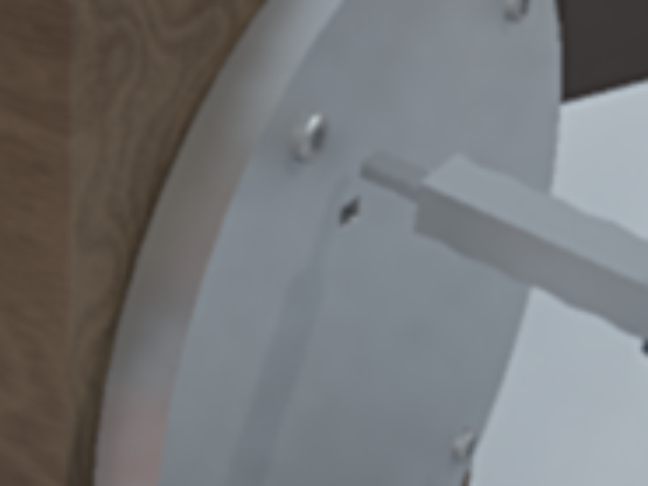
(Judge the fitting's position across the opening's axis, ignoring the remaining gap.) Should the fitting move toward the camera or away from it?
away

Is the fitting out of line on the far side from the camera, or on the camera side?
On the camera side, 4.0 mm.

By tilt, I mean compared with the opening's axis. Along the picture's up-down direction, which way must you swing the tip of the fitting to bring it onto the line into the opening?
Downward

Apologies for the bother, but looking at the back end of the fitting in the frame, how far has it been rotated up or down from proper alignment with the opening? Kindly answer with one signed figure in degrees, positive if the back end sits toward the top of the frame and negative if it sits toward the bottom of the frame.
-7°

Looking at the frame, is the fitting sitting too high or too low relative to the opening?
Too high

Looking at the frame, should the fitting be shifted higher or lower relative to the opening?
Lower

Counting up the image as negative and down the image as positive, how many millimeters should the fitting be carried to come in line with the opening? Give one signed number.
+5.5 mm
